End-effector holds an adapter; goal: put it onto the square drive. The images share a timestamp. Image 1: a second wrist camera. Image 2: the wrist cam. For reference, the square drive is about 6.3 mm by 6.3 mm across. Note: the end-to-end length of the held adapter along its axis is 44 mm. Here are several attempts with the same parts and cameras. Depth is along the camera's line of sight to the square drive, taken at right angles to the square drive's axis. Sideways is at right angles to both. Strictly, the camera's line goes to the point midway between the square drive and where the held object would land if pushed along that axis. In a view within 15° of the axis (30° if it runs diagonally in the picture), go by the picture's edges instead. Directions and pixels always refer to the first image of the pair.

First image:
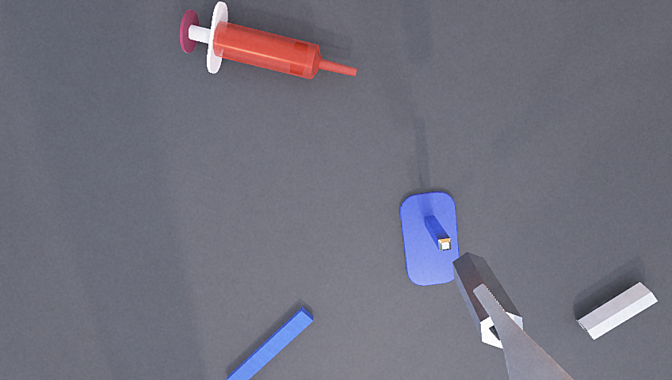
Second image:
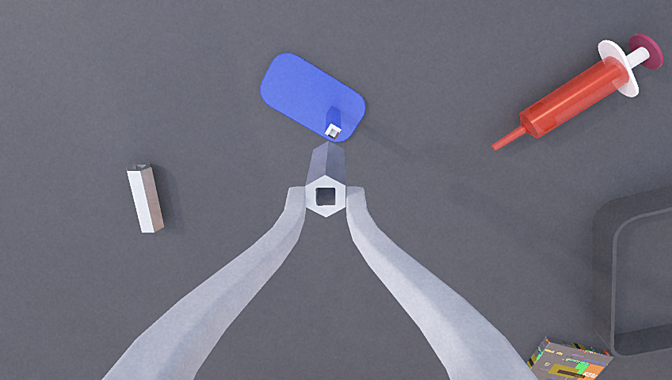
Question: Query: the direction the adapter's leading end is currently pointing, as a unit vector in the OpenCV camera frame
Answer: [0.06, -0.30, 0.95]
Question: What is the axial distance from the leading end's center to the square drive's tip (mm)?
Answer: 26.2

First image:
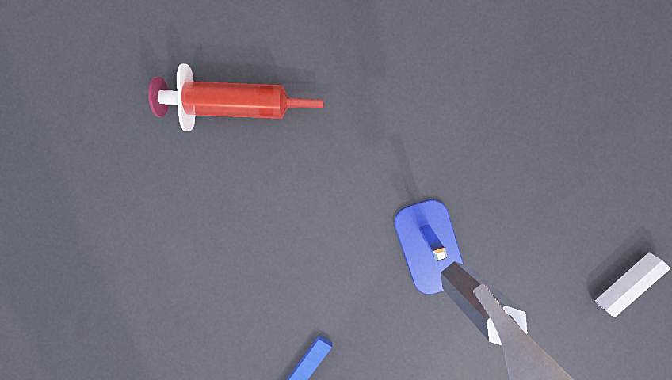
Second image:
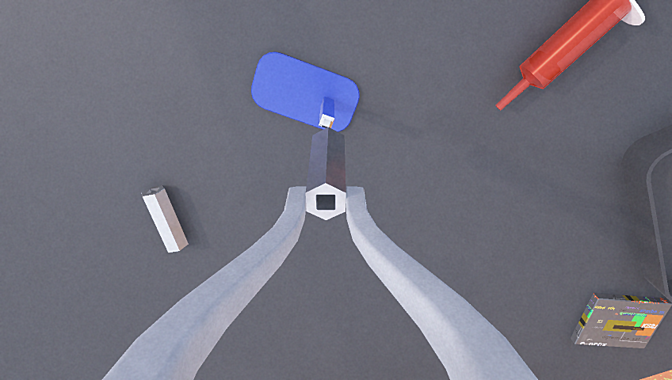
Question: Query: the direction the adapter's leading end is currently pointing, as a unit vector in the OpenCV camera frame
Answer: [-0.10, -0.17, 0.98]
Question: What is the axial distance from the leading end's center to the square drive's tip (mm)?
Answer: 27.1

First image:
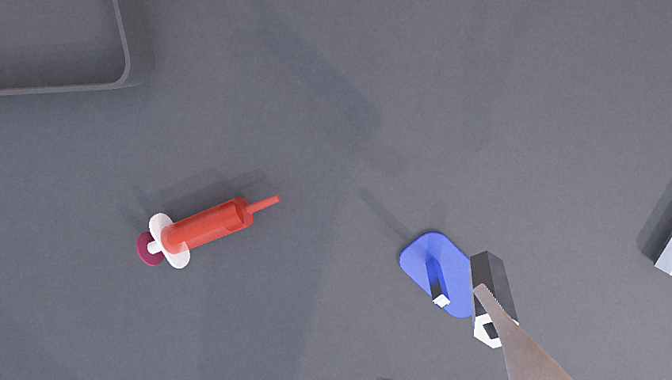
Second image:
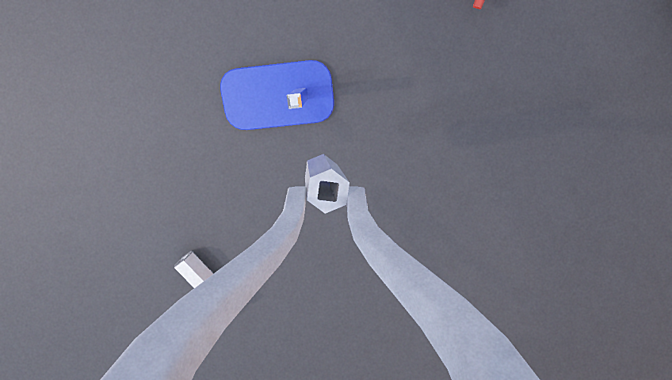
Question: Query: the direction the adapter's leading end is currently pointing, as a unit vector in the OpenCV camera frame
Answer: [0.26, -0.33, 0.91]
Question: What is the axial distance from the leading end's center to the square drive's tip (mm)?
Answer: 10.3
